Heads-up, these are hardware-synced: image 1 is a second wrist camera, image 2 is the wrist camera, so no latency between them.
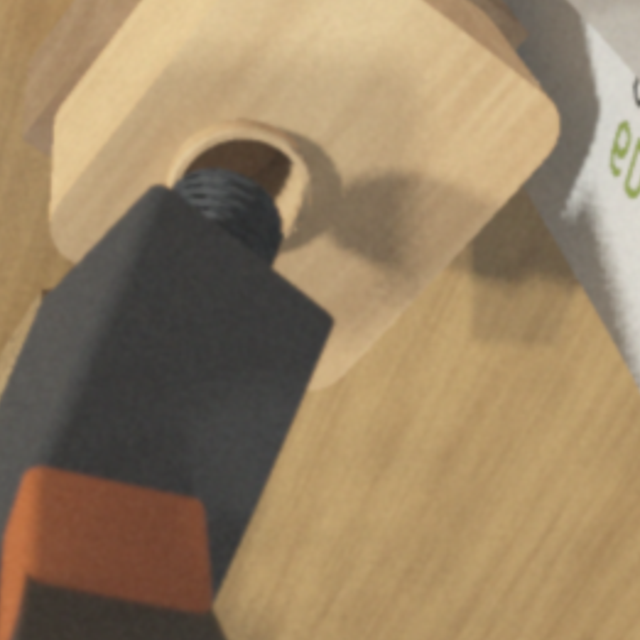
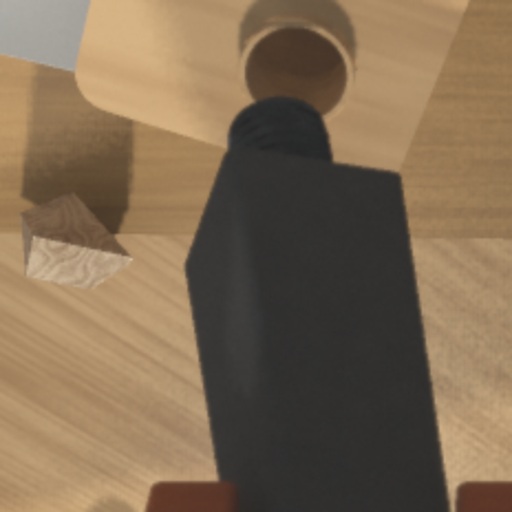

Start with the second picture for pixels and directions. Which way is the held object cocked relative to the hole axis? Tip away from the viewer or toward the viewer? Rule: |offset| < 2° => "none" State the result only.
toward

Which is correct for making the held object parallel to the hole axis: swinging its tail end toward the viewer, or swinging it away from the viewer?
toward

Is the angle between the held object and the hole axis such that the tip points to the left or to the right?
left

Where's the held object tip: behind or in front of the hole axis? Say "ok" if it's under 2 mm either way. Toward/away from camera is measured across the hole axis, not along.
behind

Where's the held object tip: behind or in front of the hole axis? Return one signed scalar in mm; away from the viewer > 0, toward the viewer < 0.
5

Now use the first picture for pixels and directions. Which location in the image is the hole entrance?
(240, 195)

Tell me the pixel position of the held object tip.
(223, 219)

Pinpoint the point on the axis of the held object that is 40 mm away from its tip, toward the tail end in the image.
(131, 434)

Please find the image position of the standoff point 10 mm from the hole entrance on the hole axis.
(248, 232)

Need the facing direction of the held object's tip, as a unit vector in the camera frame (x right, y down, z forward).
[0.30, -0.54, 0.78]

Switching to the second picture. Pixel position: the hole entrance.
(296, 75)

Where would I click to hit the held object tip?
(277, 132)

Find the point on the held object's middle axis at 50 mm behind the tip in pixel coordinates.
(318, 400)

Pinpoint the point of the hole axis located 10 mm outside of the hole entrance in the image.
(291, 100)

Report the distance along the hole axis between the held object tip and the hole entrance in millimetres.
12 mm

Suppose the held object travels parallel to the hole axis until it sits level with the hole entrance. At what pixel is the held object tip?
(283, 100)

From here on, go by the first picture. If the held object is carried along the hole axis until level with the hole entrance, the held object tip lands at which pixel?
(214, 173)
